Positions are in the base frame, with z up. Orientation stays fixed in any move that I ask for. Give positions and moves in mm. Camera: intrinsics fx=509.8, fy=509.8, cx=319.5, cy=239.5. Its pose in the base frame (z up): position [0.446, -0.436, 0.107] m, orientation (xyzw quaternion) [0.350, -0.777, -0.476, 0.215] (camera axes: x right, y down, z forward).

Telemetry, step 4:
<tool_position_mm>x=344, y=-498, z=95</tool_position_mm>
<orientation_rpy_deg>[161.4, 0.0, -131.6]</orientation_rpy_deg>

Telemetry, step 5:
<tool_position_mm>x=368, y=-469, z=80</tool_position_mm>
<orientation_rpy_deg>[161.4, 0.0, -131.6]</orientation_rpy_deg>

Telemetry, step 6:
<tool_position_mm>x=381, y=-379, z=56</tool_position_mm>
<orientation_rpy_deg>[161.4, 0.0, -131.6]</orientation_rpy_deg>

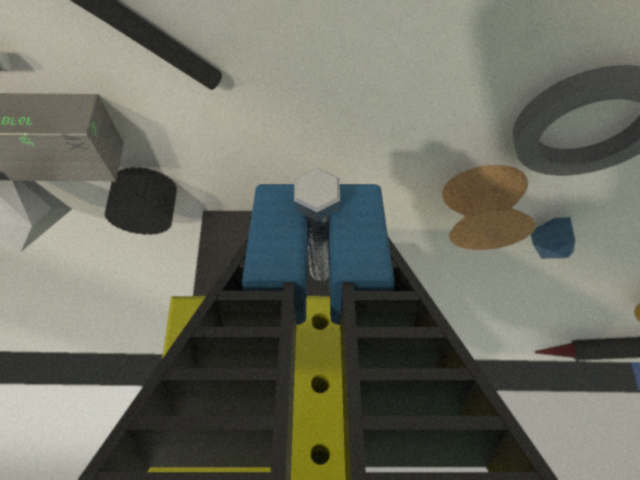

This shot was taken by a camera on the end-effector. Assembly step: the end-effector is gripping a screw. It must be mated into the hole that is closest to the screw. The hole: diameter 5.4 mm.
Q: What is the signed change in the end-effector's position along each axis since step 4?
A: x=37, y=119, z=-39
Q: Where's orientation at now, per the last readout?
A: [161.4, 0.0, -131.6]
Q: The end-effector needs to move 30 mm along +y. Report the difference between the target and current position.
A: x=0, y=30, z=0
